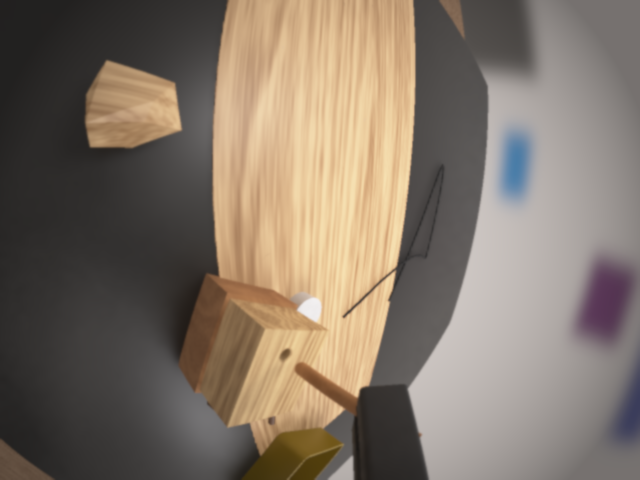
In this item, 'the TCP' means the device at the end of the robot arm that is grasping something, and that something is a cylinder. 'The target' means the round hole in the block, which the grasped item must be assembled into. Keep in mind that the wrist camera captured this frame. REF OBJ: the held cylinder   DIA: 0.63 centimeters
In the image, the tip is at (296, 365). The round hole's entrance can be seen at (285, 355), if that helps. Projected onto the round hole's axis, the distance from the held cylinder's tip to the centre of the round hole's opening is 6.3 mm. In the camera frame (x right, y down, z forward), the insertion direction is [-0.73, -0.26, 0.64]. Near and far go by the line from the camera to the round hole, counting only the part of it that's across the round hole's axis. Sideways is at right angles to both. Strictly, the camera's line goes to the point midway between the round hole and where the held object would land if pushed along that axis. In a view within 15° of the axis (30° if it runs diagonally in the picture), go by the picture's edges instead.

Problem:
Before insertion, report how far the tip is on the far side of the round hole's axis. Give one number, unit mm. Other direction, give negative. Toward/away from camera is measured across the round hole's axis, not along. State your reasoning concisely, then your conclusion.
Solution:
Tip at (296, 365), round hole at (285, 355)
Gap along the axis ≈ 6.3 mm
Pushed straight in, it lands at (287, 357)
Its miss has a component of 2.8 px away from the camera
Scale that way ≈ 1.23 px/mm
Offset = 2.8 / 1.23 = 2.3 mm
Answer: 2.3
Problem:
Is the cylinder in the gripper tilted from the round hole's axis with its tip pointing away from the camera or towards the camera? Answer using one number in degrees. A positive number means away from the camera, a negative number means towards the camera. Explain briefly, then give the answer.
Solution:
Tip at (296, 365)
30 mm back along its center line: (352, 404)
If it were straight, that would be at (352, 404)
The difference has a component of 0.4 px towards the camera
At about 0.67 px/mm, that's 0.4 / 0.67 = 0.6 mm
Its back end leans asin(0.6 / 30) = 1° that way, so its tip points away from the camera
Answer: 1
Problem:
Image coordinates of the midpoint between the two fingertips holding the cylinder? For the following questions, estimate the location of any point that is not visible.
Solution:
(376, 410)
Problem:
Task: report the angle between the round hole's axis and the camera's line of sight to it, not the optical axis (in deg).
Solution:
57
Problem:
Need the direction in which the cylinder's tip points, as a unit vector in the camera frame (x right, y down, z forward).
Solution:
[-0.73, -0.24, 0.64]
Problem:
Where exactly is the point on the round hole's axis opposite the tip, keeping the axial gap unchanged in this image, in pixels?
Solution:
(295, 362)
